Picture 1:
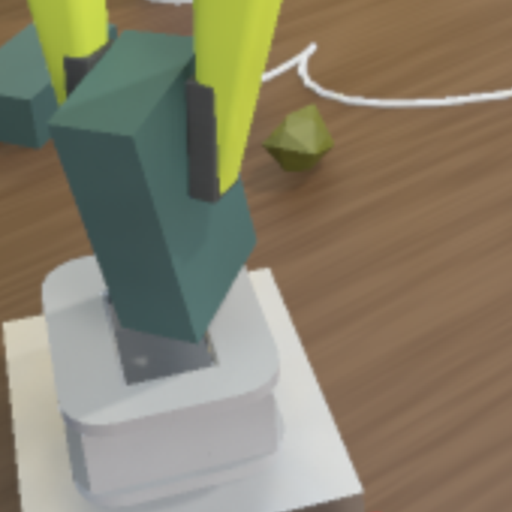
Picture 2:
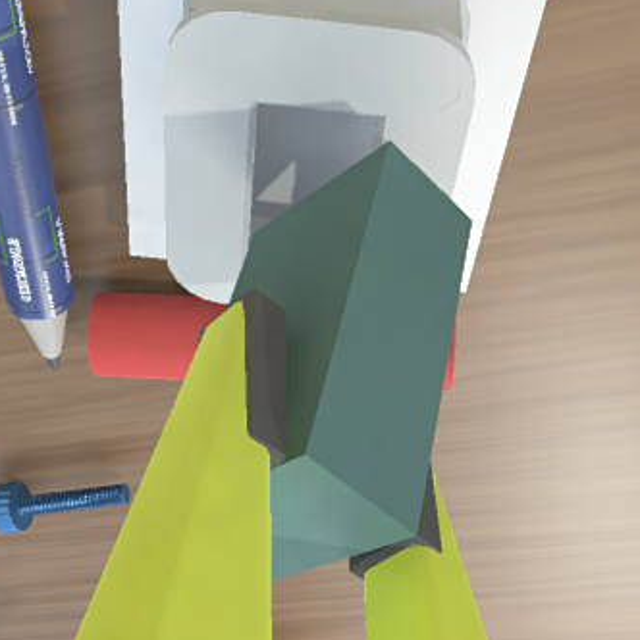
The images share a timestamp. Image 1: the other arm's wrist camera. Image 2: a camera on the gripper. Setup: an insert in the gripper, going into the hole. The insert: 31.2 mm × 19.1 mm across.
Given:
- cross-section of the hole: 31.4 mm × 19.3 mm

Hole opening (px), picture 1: (157, 326)
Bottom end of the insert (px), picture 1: (190, 283)
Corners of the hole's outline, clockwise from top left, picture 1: (105, 292), (186, 275), (214, 362), (125, 382)
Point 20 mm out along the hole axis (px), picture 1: (148, 254)
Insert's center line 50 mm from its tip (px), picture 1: (137, 109)
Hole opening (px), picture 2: (308, 195)
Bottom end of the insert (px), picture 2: (359, 226)
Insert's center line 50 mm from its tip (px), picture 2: (289, 481)
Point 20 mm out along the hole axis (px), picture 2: (300, 273)
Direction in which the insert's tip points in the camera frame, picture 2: [0.23, -0.77, 0.59]
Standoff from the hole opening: 8.8 mm
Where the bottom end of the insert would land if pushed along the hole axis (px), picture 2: (361, 193)
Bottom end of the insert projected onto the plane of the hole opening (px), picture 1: (194, 314)

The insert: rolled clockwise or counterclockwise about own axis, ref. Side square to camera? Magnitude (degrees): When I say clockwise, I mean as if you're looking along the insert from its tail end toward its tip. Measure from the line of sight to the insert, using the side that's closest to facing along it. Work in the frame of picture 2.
Clockwise, 34 deg

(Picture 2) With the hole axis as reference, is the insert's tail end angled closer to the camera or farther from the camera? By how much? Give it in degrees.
Farther, 5 deg

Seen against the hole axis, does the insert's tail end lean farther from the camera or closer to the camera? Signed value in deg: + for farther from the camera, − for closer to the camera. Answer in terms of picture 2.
5

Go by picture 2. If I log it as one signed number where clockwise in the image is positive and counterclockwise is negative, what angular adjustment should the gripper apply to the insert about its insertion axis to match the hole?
-39°

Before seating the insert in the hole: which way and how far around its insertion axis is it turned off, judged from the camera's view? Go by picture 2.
clockwise 39°
